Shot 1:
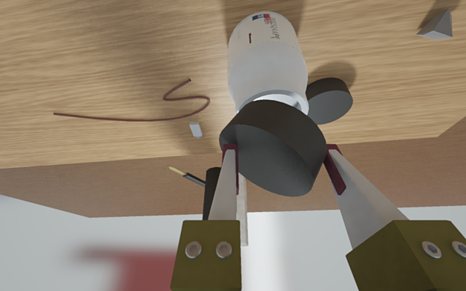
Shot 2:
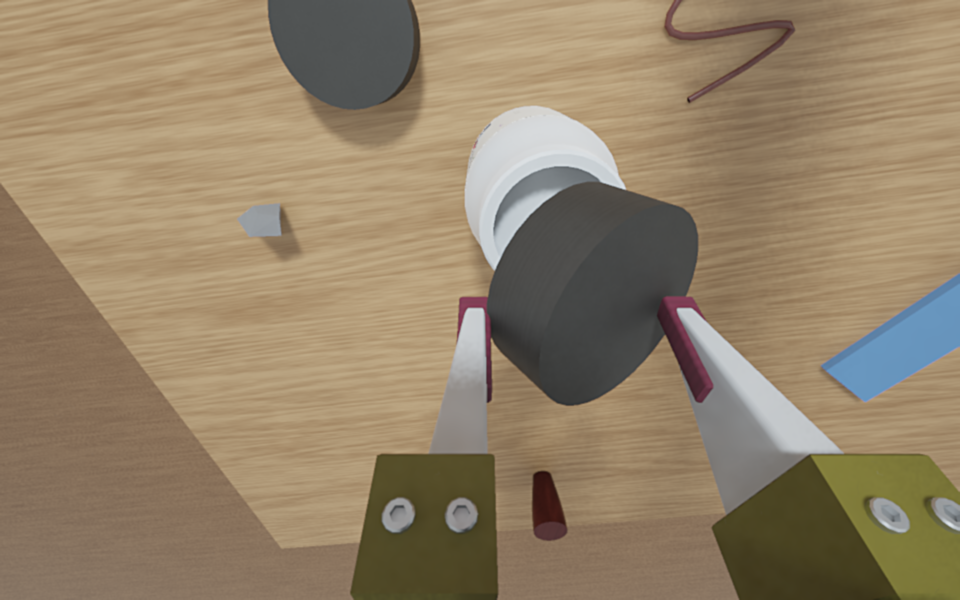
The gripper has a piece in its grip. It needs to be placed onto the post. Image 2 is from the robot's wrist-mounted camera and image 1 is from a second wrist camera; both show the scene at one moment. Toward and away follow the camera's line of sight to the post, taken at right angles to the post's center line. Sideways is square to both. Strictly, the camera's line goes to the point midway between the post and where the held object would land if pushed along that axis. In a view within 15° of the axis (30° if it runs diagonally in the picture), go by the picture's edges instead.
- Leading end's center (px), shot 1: (277, 138)
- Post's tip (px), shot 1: (271, 116)
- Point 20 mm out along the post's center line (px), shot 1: (274, 141)
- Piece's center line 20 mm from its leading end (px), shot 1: (260, 164)
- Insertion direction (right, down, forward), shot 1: [0.00, -0.84, 0.54]
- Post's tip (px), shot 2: (555, 230)
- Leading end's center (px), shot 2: (566, 280)
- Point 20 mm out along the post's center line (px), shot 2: (567, 255)
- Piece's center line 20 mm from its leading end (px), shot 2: (624, 314)
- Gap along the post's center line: 22.5 mm
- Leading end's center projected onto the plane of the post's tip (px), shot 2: (553, 248)
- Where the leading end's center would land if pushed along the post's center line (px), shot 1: (272, 110)

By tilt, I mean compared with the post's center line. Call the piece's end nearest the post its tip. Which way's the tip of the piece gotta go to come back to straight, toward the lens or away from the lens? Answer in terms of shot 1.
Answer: Toward

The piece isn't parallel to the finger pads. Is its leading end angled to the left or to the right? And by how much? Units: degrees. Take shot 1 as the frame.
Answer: Right, 33.2°

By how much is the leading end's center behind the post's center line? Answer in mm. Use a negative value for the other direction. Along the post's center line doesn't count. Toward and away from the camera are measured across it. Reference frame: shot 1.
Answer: -6.1

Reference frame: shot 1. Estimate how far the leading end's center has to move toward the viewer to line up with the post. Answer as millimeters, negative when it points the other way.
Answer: -6.1

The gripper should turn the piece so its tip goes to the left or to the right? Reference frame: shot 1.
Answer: So the tip goes to the left.

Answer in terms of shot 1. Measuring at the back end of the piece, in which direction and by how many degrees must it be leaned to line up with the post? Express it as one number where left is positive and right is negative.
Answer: -31.3°

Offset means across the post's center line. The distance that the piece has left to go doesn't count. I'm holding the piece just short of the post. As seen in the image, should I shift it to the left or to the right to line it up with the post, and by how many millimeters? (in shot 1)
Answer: To the left, 1.6 mm

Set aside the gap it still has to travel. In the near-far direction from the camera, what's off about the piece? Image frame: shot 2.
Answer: It's too far from the camera.
